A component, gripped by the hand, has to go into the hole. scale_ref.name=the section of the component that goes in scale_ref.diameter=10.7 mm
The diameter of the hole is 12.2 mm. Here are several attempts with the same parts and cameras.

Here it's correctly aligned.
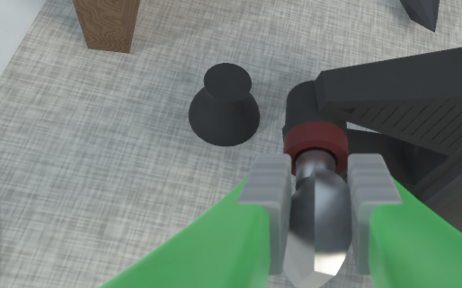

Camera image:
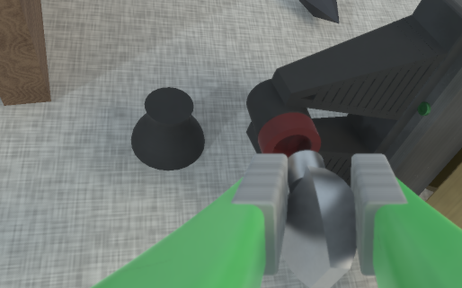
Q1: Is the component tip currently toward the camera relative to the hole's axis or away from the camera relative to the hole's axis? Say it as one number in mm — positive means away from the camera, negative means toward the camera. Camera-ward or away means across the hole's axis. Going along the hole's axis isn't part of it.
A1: -7
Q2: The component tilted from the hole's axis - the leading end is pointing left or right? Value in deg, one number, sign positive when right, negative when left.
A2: +7
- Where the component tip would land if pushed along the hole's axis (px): (292, 134)

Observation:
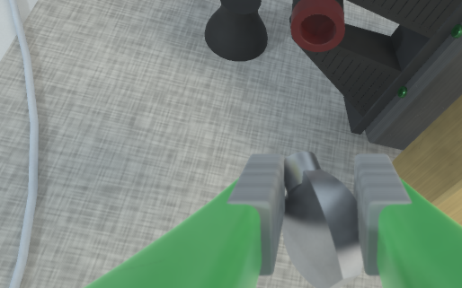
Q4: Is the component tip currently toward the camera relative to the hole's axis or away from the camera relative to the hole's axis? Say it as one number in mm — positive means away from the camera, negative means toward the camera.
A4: +6
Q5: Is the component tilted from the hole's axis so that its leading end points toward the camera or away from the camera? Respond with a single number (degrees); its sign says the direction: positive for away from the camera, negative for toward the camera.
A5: -12
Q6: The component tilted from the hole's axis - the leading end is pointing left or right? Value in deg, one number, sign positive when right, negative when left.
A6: -20
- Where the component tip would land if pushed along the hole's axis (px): (301, 43)

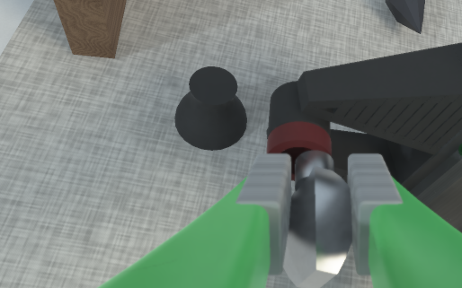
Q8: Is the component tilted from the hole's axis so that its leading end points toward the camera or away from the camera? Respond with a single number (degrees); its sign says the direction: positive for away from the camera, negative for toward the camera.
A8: 0
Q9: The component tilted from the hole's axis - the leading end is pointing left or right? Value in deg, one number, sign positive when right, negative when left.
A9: 0
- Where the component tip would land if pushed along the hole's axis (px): (314, 161)

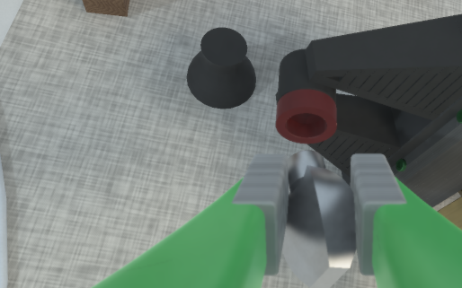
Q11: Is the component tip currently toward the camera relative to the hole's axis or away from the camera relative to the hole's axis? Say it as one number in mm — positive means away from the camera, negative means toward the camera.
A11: -2
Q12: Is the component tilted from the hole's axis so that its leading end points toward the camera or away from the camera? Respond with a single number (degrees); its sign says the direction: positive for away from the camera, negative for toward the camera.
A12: +7
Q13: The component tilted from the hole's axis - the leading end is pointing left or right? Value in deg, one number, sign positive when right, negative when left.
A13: -10
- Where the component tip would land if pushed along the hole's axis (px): (305, 122)

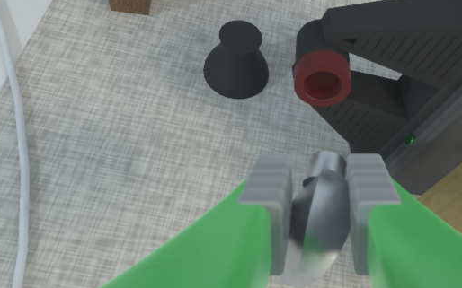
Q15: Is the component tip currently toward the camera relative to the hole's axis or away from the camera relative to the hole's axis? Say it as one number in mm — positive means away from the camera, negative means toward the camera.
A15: 0
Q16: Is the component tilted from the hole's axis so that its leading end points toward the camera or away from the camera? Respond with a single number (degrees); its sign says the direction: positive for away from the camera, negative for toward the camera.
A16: -2
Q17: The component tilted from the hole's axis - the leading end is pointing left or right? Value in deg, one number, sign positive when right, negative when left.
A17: +12
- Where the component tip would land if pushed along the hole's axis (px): (327, 86)

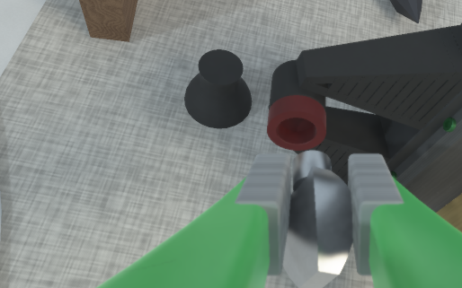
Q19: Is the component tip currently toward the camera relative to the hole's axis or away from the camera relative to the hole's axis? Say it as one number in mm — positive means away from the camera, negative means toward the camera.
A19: -6
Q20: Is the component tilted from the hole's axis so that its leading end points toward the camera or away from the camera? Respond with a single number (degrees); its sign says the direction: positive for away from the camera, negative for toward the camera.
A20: 0
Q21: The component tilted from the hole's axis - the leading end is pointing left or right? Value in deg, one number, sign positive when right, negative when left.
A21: -3
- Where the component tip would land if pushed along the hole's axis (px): (312, 119)

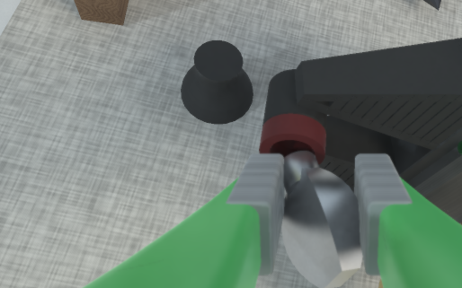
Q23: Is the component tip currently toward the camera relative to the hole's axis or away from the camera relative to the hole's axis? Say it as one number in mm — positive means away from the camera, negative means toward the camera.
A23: +1
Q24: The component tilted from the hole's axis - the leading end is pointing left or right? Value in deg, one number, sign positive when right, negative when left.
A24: -22
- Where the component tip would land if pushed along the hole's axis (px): (297, 155)
